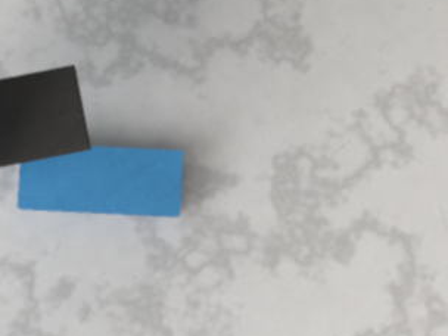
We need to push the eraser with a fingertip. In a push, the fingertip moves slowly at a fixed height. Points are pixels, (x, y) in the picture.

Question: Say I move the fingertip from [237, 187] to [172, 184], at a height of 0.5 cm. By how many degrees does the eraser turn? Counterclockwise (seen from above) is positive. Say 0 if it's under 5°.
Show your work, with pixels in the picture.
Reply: In the picture, it goes mostly left.
The center of mass is at [100, 180].
The push's line passes through the center of mass.
Pushing left, through the center of mass, slides it with almost no turn.
Answer: 0
